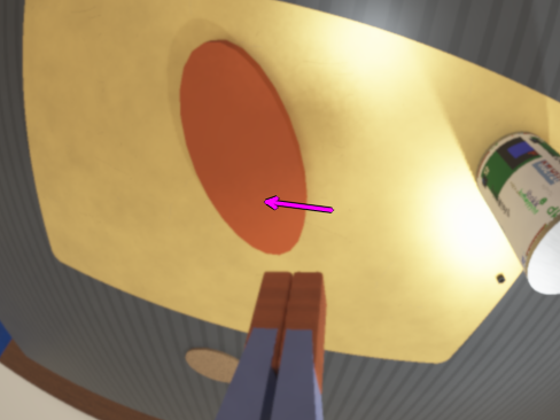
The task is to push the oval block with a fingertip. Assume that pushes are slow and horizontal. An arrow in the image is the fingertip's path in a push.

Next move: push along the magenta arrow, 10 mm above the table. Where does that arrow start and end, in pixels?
From (331, 210) to (267, 201)

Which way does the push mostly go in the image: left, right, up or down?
left

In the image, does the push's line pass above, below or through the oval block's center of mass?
Below it

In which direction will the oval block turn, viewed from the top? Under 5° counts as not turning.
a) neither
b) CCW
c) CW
c
